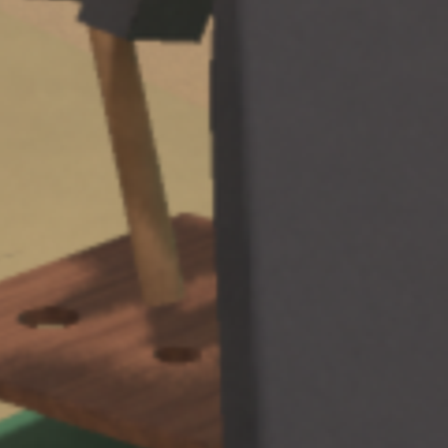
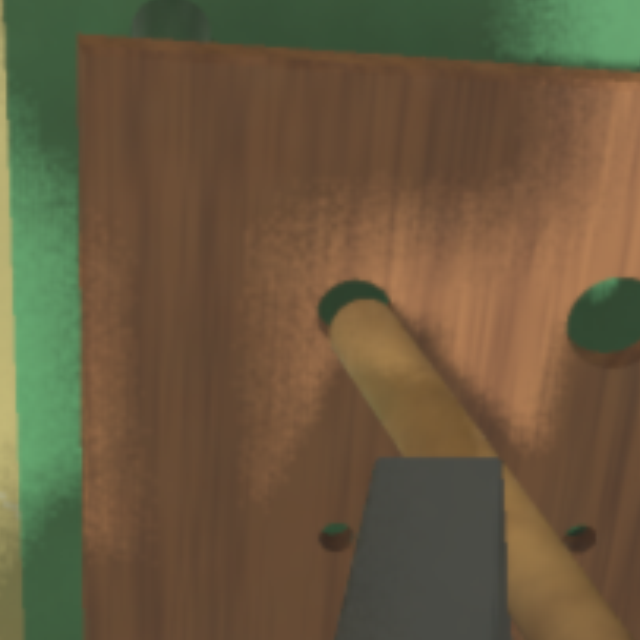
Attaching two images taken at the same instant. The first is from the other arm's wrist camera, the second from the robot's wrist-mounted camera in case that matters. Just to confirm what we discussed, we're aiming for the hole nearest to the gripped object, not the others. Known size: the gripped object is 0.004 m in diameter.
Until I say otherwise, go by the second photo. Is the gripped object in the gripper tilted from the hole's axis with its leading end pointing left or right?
Left

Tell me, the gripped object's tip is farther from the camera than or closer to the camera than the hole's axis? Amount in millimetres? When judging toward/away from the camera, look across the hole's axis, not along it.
Closer, 2.2 mm

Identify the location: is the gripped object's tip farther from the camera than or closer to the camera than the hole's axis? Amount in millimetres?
Closer, 2.2 mm

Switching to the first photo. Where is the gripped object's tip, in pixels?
(164, 299)

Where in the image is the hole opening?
(177, 354)

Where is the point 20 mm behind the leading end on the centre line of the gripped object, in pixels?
(122, 91)

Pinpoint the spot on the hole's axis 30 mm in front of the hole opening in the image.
(174, 47)

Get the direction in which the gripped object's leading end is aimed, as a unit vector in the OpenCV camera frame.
[0.20, 0.97, 0.12]

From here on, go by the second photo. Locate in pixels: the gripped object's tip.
(362, 331)

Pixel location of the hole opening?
(354, 314)

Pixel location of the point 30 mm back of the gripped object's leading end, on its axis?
(565, 621)

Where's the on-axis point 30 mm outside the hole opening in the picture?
(417, 610)

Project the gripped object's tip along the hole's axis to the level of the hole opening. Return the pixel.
(352, 281)

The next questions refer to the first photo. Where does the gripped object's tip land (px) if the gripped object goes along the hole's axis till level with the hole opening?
(165, 362)
